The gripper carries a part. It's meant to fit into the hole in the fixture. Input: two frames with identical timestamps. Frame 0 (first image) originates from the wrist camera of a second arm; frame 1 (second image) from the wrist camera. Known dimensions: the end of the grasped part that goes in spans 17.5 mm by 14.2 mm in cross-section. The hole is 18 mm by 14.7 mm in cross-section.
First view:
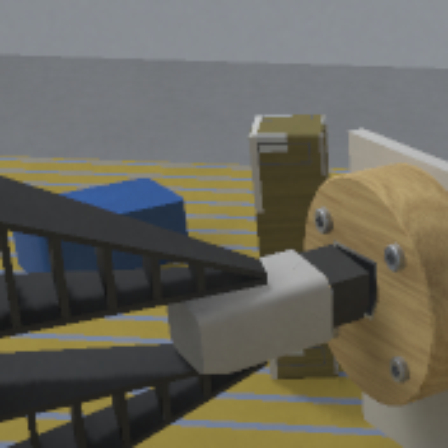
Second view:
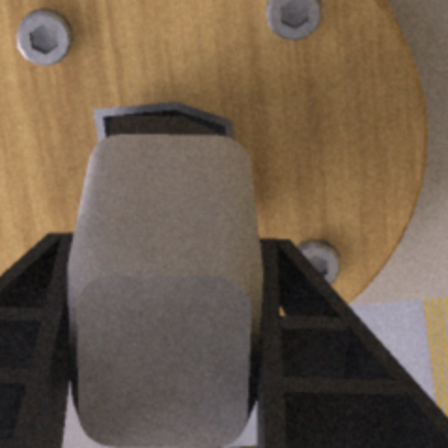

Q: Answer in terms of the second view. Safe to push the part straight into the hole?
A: Not yet. Twist the part 7° counterclockwise, as seen from its back end. Then slide it straight in.
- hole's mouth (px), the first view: [356, 281]
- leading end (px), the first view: [351, 283]
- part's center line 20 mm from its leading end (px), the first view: [279, 304]
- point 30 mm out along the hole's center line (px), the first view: [247, 311]
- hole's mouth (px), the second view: [171, 179]
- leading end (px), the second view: [170, 183]
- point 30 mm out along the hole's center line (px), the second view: [158, 286]
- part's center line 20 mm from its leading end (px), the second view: [168, 252]
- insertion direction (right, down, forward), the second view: [0.03, -0.41, 0.91]
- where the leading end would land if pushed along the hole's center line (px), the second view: [171, 179]
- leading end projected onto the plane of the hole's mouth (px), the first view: [356, 281]
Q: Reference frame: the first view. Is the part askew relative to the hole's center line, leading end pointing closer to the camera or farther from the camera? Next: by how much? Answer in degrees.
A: 1° closer
